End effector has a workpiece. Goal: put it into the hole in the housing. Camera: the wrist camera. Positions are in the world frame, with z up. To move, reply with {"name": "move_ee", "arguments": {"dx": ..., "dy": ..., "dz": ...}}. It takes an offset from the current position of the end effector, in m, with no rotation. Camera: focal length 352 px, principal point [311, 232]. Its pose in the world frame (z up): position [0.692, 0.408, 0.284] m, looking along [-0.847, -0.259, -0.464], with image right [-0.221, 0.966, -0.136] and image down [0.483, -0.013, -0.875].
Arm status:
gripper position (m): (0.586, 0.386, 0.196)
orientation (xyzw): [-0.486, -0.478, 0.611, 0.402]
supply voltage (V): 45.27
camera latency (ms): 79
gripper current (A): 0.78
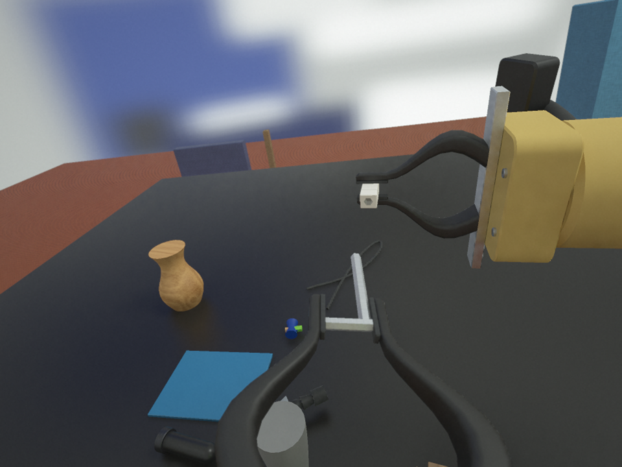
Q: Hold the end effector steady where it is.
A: {"name": "move_ee", "arguments": {"dx": 0.000, "dy": 0.000, "dz": 0.000}}
